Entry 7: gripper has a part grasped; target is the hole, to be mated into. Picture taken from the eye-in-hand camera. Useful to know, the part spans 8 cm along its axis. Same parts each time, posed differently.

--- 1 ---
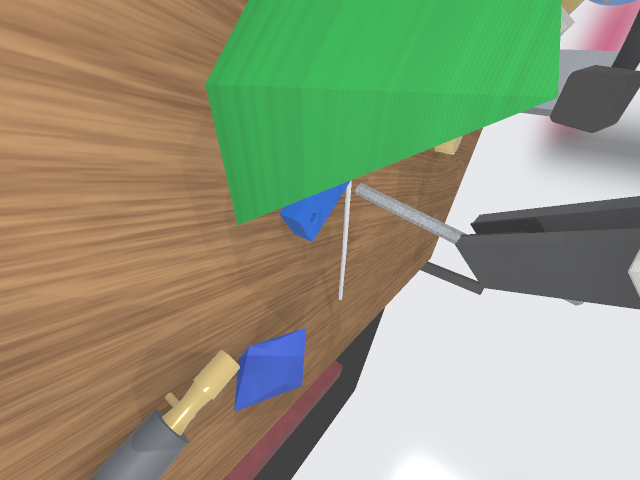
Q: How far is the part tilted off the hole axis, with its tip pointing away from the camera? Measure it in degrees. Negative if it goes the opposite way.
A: -3.3
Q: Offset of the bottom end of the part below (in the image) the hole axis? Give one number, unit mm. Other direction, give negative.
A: -18.9
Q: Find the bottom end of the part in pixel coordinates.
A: (357, 188)
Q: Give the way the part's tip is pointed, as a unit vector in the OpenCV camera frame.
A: [-0.77, -0.49, 0.40]
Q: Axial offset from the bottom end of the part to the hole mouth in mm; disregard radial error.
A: 20.8 mm

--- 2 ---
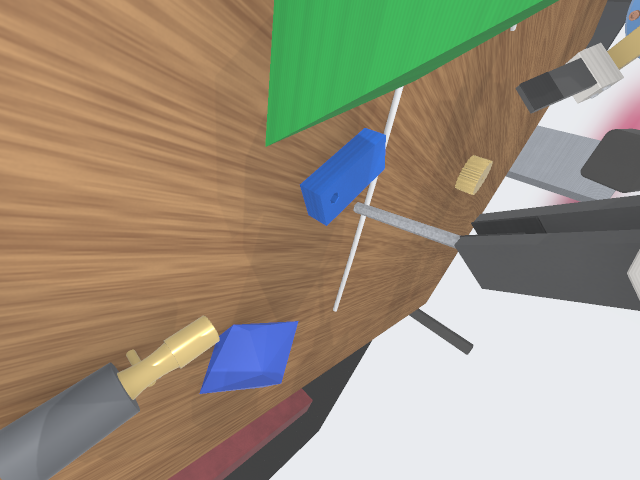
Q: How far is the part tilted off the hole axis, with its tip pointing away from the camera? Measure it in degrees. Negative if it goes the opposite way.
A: +2.4
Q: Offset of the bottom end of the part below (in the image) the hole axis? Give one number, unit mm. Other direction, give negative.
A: -0.9
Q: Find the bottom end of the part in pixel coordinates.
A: (356, 207)
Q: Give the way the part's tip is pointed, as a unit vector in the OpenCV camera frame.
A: [-0.74, -0.36, 0.57]
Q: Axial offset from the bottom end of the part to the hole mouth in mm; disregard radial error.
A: 10.2 mm

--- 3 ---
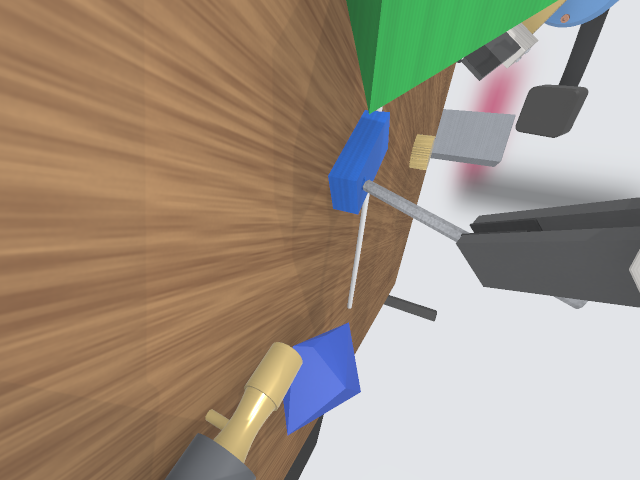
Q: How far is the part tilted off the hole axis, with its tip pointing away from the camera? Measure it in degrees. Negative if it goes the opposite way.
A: +13.5
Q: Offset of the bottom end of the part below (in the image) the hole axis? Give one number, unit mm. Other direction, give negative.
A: +0.5
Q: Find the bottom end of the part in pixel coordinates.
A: (365, 184)
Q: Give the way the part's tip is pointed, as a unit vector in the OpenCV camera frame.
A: [-0.69, -0.53, 0.49]
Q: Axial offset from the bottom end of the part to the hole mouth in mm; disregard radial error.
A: 1.3 mm
